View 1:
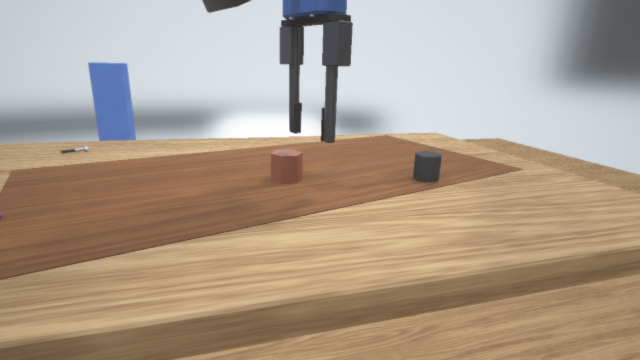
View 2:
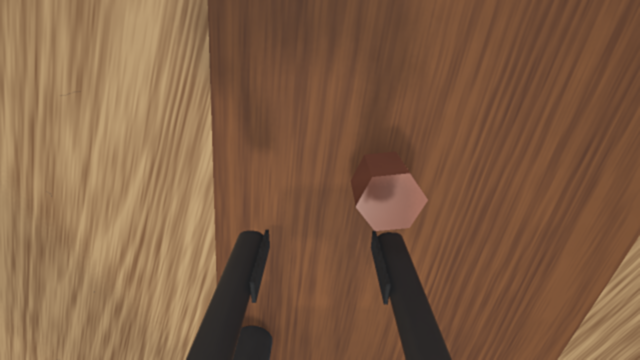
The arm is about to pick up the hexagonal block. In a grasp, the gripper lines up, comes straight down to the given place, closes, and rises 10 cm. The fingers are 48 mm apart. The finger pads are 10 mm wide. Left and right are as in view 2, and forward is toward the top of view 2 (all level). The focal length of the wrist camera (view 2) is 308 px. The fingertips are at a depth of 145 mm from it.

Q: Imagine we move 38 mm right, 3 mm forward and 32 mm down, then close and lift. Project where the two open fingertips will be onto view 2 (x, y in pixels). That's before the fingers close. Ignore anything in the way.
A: (345, 199) and (431, 200)

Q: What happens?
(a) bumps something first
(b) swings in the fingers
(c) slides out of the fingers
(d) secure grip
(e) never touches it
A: d

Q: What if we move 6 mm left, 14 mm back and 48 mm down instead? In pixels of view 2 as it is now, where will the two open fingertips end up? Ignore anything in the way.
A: (273, 211) and (349, 212)

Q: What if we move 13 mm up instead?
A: (265, 255) and (375, 256)

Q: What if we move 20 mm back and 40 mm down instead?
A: (281, 226) and (359, 227)

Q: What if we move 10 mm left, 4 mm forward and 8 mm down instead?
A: (250, 221) and (348, 222)

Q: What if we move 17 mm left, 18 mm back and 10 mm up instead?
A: (232, 281) and (335, 283)

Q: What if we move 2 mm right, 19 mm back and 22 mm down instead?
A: (281, 243) and (366, 244)
